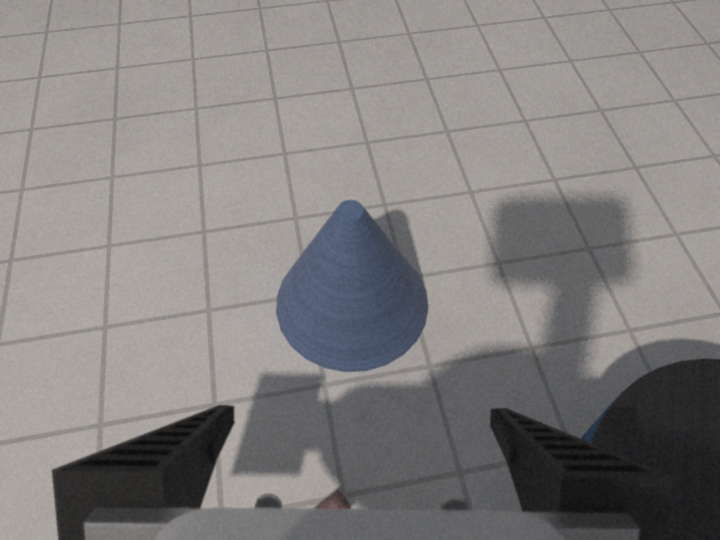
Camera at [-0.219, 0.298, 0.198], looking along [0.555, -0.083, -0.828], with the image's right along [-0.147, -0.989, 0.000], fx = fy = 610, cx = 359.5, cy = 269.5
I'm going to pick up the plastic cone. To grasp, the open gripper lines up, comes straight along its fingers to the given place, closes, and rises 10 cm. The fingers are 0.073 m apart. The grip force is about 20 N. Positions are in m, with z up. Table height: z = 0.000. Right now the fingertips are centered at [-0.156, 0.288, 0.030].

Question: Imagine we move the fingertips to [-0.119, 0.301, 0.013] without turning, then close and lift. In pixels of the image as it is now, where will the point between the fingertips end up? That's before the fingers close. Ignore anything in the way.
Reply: [306, 334]

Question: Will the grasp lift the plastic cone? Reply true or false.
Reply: false
